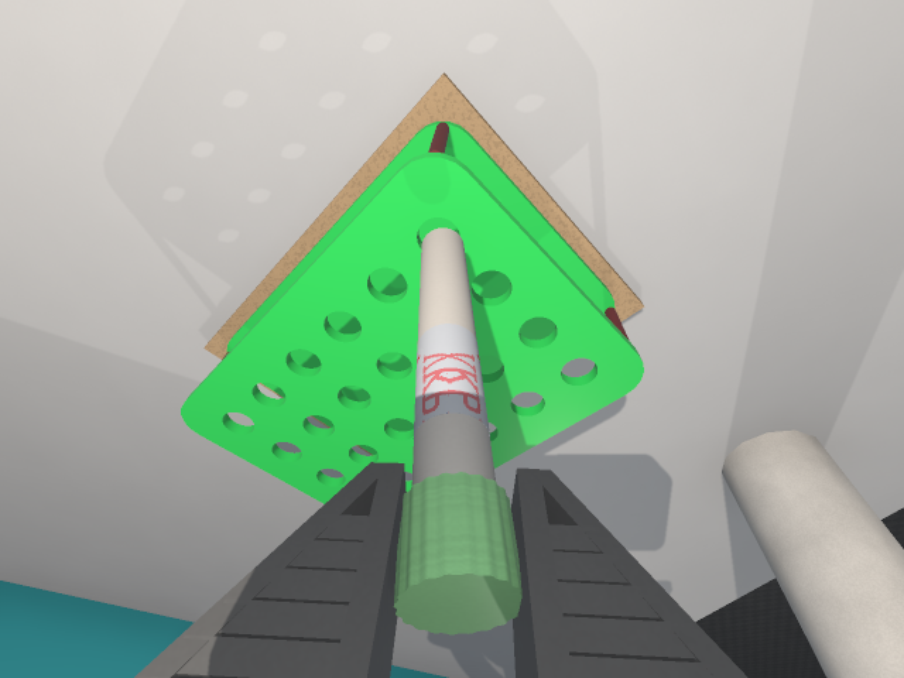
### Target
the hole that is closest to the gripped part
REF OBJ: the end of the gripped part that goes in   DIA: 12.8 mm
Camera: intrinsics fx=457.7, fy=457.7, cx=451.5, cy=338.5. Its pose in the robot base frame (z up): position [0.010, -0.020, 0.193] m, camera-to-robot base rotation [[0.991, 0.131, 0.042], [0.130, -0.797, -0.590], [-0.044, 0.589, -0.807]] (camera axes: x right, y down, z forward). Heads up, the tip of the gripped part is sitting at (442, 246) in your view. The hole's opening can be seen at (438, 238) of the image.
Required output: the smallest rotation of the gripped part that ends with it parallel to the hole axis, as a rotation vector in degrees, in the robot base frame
[1, -5, 0]
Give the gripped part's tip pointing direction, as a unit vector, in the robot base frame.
[-0.08, -0.01, -1.00]
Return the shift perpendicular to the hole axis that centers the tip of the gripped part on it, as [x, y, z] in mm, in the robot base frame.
[-1.7, -1.7, 0.0]
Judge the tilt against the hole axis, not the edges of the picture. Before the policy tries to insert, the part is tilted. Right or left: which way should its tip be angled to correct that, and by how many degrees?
Right, 5 degrees
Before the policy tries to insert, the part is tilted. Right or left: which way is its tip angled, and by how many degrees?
Left, 5 degrees
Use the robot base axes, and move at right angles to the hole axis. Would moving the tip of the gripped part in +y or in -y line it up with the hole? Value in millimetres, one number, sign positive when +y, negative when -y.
-1.7
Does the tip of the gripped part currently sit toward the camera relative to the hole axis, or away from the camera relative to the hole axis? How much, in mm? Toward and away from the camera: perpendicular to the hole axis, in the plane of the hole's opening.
toward, 1.8 mm
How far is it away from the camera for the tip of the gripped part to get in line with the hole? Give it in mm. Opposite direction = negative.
1.8
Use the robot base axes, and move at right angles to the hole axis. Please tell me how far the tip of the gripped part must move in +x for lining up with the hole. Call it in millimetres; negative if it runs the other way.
-1.7
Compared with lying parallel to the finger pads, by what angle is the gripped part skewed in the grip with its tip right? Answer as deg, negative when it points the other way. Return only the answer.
-5
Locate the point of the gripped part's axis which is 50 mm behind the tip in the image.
(447, 347)
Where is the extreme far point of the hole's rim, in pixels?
(435, 257)
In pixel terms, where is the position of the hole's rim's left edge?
(417, 234)
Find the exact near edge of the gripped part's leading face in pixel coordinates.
(445, 228)
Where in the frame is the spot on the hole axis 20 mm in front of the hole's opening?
(433, 267)
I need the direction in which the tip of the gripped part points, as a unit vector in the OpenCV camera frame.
[-0.04, -0.59, 0.81]
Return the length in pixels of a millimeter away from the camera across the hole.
2.9
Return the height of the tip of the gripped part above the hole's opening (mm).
9.4 mm
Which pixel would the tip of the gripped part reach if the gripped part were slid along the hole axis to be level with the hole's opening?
(444, 234)
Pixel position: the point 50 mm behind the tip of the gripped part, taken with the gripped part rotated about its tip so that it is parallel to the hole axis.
(428, 346)
